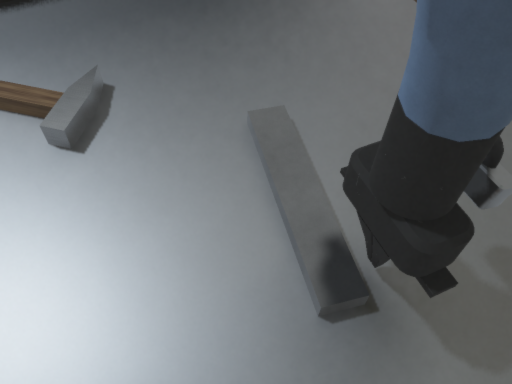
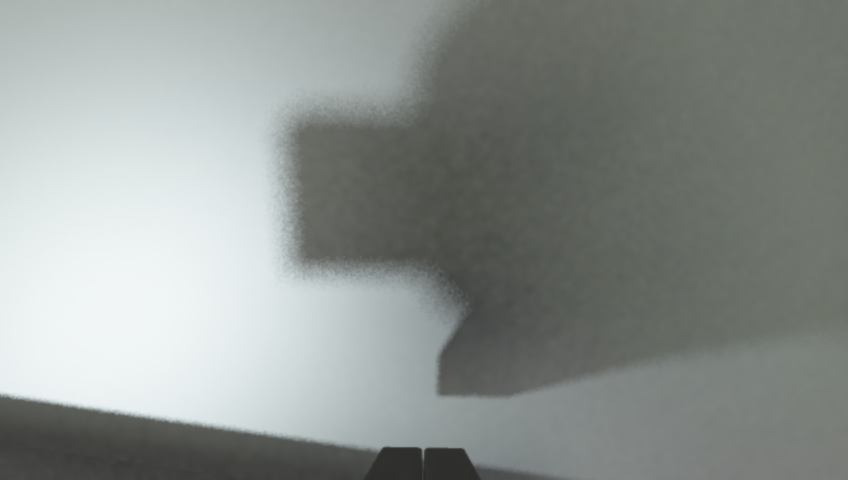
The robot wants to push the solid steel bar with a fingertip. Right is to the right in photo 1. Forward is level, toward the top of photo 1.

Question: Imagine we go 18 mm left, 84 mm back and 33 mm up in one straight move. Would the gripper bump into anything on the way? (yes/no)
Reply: no
